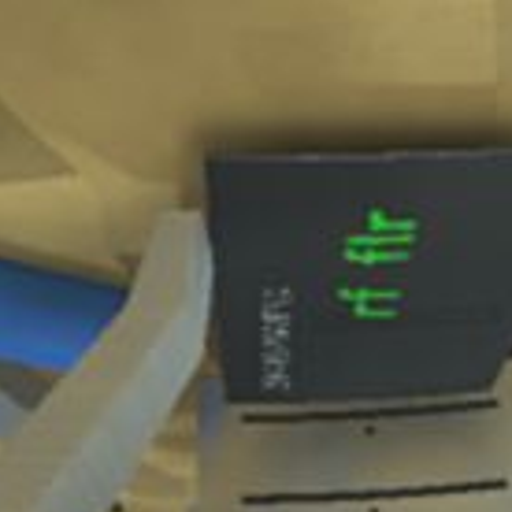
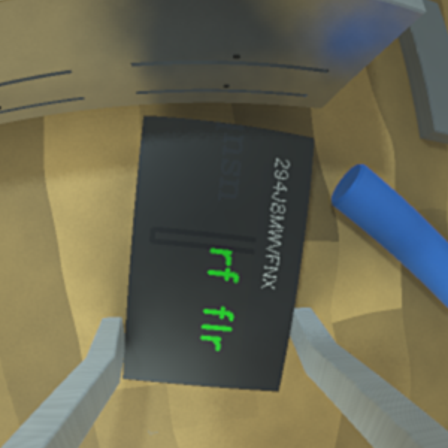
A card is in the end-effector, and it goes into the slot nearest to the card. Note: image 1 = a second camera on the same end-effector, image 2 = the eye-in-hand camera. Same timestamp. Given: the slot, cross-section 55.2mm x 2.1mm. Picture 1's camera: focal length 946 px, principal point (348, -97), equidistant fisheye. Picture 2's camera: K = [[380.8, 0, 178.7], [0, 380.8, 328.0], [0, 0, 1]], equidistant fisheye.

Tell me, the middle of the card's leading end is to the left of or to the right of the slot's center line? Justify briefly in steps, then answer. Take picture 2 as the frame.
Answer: Tip at (231, 123), slot at (224, 90)
Gap along the axis ≈ 11.7 mm
Pushed straight in, it lands at (228, 91)
Its miss has a component of 3.6 px to the right
Scale that way ≈ 3.18 px/mm
Offset = 3.6 / 3.18 = 1.1 mm
=> right
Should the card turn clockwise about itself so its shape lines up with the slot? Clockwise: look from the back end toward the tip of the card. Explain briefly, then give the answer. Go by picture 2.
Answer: Across its tip, its midline runs from (148, 115) to (310, 137)
Matched to the slot, that would run from (147, 114) to (309, 137)
So it's rolled about 2° anticlockwise
=> yes
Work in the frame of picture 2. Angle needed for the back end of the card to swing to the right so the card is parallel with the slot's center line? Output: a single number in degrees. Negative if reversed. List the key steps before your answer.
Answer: Tip at (231, 123)
50 mm back along its center line: (215, 280)
If it were straight, that would be at (240, 283)
The difference has a component of 26.1 px to the left
At about 3.25 px/mm, that's 26.1 / 3.25 = 8.0 mm
Its back end leans asin(8.0 / 50) = 9° that way, so its tip points to the right
=> 9
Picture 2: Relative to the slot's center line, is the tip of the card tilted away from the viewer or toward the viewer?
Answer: toward
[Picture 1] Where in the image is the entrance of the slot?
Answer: (369, 414)
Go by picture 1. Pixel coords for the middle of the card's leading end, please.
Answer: (360, 399)
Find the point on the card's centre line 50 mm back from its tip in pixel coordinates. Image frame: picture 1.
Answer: (385, 285)
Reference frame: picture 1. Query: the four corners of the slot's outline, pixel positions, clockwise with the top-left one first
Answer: (241, 414), (496, 398), (497, 407), (241, 423)
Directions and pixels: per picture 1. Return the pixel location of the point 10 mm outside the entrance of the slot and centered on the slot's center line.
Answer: (366, 402)
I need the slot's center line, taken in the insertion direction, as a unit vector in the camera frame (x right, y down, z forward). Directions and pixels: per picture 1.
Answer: [0.07, 0.70, 0.71]
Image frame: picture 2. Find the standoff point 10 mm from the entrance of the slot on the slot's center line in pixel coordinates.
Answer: (226, 118)
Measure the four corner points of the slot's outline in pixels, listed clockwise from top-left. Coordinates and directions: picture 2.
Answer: (136, 91), (307, 94), (305, 96), (136, 94)
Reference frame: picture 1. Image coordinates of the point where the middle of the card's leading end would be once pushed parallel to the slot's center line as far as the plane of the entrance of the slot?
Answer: (363, 412)
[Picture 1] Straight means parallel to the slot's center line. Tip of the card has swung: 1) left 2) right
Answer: 1
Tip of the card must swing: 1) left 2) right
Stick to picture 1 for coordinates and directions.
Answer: 2
